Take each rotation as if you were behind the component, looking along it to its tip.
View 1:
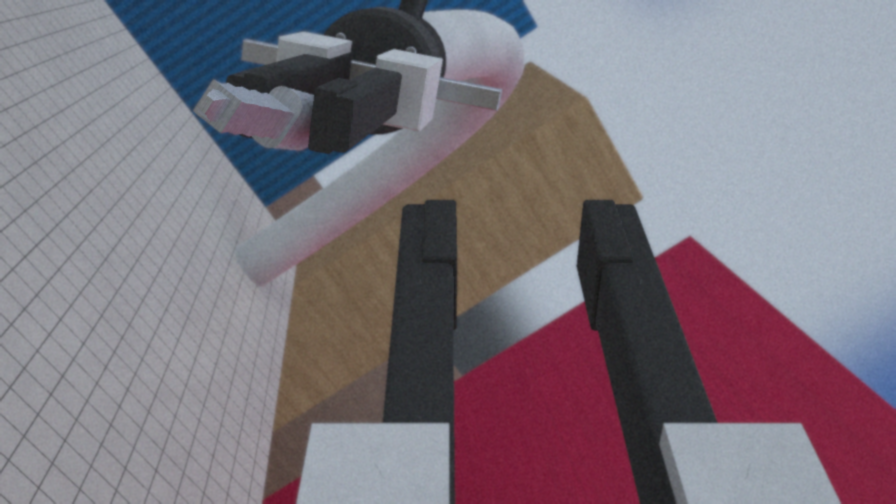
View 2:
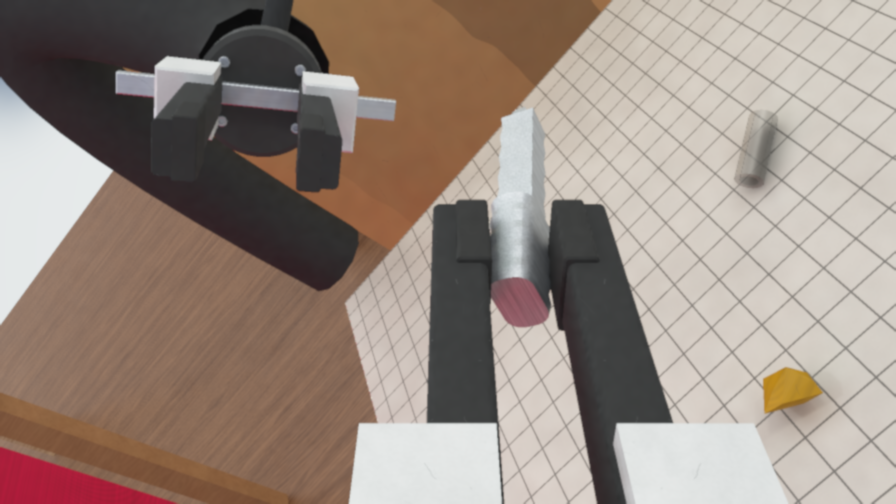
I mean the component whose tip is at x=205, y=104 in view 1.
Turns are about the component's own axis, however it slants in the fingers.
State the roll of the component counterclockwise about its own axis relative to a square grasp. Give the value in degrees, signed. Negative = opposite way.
+25
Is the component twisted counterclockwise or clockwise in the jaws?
Counterclockwise
